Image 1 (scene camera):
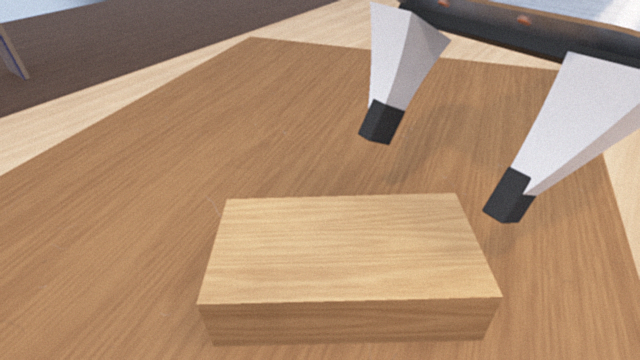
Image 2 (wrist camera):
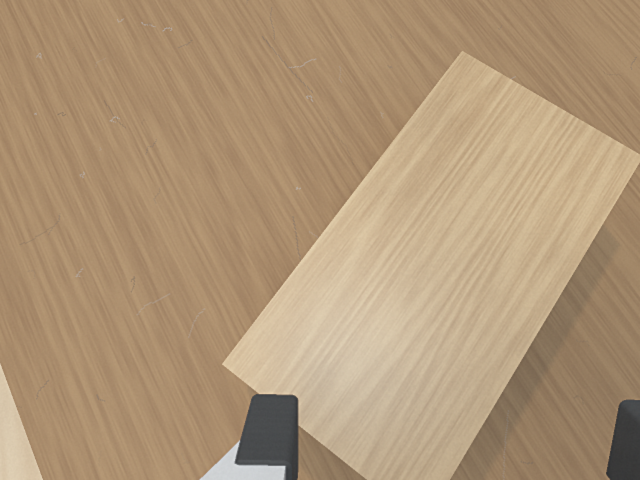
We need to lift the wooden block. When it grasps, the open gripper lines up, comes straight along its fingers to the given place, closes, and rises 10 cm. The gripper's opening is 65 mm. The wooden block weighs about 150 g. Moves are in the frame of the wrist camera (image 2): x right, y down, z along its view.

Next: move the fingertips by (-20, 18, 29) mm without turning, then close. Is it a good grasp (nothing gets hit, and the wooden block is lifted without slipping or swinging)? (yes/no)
no
